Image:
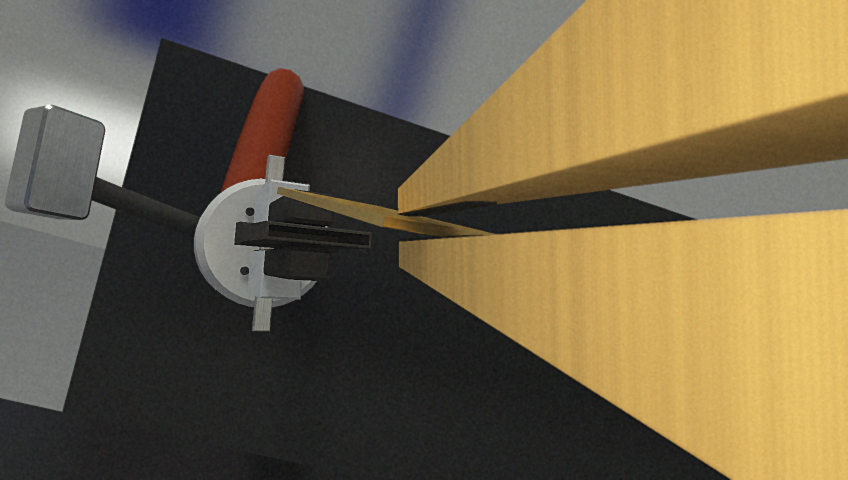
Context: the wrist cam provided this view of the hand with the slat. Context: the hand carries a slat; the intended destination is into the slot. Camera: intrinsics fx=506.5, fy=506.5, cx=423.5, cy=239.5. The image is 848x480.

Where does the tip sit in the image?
(329, 200)

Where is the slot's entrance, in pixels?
(321, 235)

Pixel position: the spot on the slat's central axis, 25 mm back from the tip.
(356, 207)

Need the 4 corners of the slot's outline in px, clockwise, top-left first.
(269, 224), (369, 235), (368, 245), (268, 236)

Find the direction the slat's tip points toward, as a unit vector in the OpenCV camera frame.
[-0.51, -0.16, 0.85]

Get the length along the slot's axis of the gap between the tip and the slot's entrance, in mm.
12.2

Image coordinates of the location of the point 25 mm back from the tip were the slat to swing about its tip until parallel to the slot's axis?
(358, 193)

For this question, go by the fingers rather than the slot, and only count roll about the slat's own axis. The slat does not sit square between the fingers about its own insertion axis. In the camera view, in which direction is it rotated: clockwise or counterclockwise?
Clockwise

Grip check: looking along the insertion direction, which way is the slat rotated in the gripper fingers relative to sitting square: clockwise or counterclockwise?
Clockwise

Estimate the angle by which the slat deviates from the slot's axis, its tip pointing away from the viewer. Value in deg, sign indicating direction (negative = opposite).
+2.9

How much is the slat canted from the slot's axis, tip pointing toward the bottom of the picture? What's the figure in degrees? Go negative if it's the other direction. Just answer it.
-10.2

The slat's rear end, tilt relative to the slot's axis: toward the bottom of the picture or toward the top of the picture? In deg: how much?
10.2° down

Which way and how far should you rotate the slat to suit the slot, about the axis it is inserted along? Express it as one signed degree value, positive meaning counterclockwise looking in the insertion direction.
+2.6°

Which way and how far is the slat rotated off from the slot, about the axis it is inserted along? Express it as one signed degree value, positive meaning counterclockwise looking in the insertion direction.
-2.6°

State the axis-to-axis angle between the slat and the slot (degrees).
10.6
